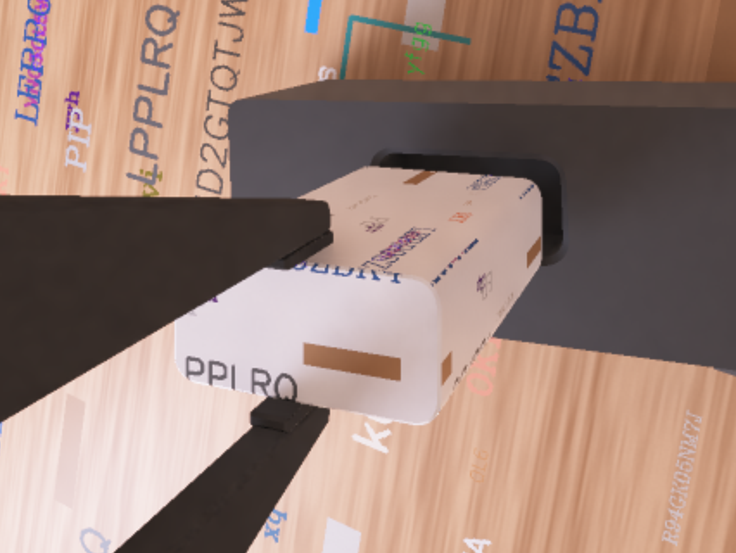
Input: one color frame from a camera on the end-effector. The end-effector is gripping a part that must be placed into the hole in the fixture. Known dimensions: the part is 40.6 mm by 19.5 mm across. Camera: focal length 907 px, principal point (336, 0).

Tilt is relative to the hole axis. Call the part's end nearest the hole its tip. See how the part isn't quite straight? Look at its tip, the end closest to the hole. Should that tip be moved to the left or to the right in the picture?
Right
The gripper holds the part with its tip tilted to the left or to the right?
The tip is tilted to the left.
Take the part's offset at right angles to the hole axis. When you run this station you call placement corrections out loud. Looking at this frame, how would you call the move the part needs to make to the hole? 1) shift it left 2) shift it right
2
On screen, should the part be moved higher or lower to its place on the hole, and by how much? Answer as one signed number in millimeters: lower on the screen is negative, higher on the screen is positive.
+1.1 mm
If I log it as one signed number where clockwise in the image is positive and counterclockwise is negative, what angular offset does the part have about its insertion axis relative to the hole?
2°
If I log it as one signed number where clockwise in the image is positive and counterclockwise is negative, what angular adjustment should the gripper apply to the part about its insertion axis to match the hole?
-2°
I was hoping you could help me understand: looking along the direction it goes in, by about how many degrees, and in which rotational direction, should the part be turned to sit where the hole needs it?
2° counterclockwise
